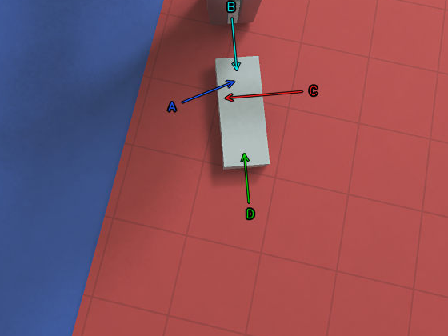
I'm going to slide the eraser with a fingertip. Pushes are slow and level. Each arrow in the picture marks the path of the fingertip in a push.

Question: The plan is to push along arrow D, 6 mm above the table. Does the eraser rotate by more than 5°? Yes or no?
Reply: No
